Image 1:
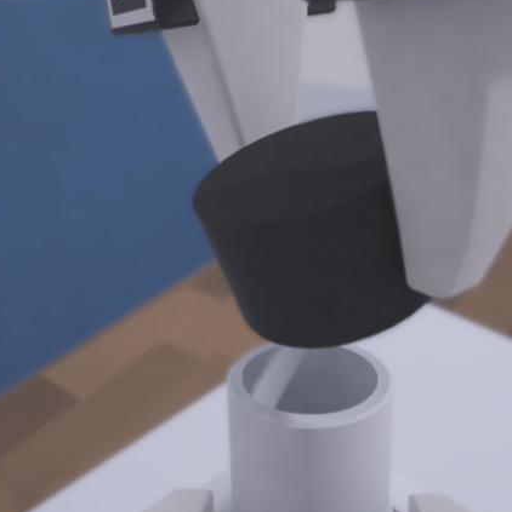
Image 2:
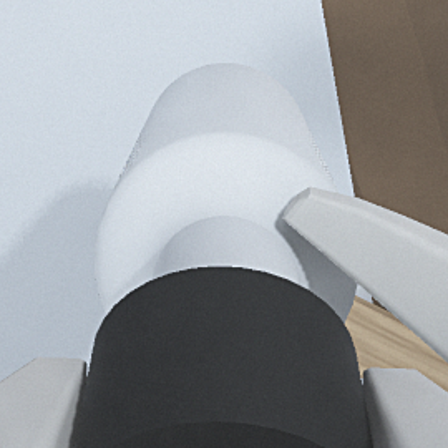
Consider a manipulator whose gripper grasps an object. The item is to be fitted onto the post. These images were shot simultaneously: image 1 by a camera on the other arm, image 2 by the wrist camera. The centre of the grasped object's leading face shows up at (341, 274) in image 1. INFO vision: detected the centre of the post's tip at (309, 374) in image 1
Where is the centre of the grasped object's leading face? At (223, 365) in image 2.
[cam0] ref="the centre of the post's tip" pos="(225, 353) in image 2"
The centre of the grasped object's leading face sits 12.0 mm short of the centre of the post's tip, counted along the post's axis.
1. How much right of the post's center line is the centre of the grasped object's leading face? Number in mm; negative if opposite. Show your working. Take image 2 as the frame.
Leading end at (223, 365), post at (225, 353)
Gap along the axis ≈ 12.0 mm
Pushed straight on, it lands at (223, 310)
Its miss has a component of 1.4 px left
Scale that way ≈ 8.66 px/mm
Offset = 1.4 / 8.66 = 0.2 mm
=> -0.2
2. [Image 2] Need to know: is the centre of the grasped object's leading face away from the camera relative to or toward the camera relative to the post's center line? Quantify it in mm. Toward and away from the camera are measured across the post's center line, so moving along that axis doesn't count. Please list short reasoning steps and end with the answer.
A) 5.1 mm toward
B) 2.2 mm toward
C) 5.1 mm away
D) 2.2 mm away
Image 2: leading end at (223, 365), post at (225, 353)
Image 1: leading end at (341, 274), post at (309, 374)
Let g be the gap along the axis, d the offset away from image 2's camera, and s the offset to the right in image 2
s ≈ -0.2 mm
In image 2 it looks 1.0 mm out along the axis: 0.46 g + 0.89 d = 1.0
In image 1 it looks 12.0 mm out along the axis: 0.86 g - 0.31 d - 0.4 s = 12.0
Solving: g = 12.0 mm, d = -5.1 mm
=> A
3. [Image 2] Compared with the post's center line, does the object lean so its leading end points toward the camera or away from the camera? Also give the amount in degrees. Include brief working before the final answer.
If it were straight, the object would be seen about 28° from end-on
It's seen about 50° from end-on
Its back end leans 50 - 28 = 22° away from the camera, so its leading end points toward the camera
=> toward, 22 degrees
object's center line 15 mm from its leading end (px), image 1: (304, 167)
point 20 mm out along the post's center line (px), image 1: (308, 218)
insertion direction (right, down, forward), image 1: [0.02, 0.97, 0.24]
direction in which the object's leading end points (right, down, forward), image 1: [0.32, 0.85, 0.42]
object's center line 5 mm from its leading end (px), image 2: (223, 410)
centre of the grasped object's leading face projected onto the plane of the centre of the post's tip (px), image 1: (340, 361)
